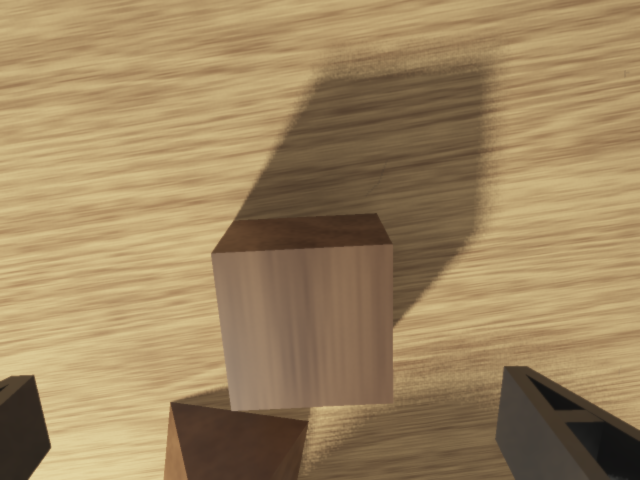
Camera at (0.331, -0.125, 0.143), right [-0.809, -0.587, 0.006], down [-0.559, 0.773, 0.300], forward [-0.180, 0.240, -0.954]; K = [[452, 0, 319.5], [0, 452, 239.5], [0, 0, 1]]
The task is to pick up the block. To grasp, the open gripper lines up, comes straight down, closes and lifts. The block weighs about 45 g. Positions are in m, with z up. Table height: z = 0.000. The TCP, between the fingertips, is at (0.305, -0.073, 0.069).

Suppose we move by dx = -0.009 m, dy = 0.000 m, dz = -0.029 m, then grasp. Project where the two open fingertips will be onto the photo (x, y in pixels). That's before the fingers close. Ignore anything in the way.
(141, 355) and (481, 349)

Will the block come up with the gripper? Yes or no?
No
